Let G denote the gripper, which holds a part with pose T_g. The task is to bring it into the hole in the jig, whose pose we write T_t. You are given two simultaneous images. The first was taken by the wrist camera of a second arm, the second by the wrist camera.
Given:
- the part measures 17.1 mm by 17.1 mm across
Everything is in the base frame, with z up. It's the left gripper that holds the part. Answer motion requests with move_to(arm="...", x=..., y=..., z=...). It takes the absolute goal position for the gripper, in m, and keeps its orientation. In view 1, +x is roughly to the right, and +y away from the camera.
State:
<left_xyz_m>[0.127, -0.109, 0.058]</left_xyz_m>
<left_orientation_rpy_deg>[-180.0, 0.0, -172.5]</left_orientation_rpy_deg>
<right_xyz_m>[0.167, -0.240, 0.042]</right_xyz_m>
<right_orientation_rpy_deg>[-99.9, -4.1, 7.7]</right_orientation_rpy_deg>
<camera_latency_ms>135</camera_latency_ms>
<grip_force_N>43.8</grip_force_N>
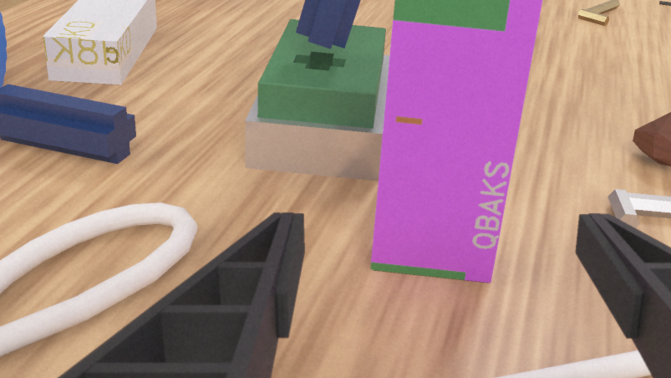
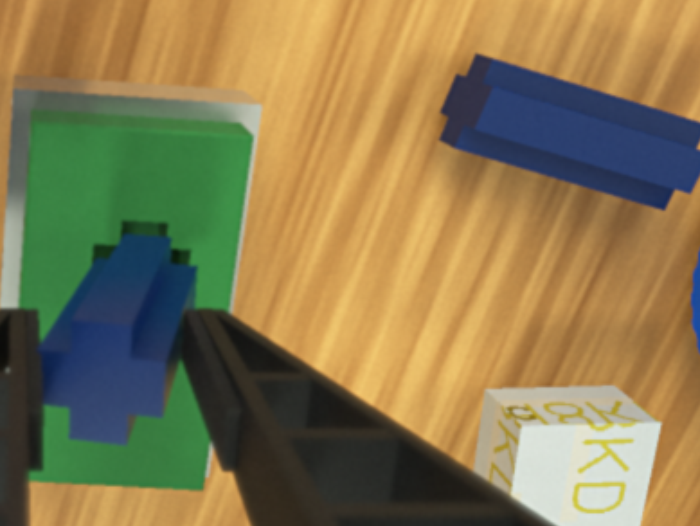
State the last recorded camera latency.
135 ms
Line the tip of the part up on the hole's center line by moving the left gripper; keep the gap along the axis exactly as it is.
move_to(arm="left", x=0.127, y=-0.109, z=0.058)
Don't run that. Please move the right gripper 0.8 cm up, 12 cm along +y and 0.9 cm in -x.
move_to(arm="right", x=0.158, y=-0.120, z=0.050)
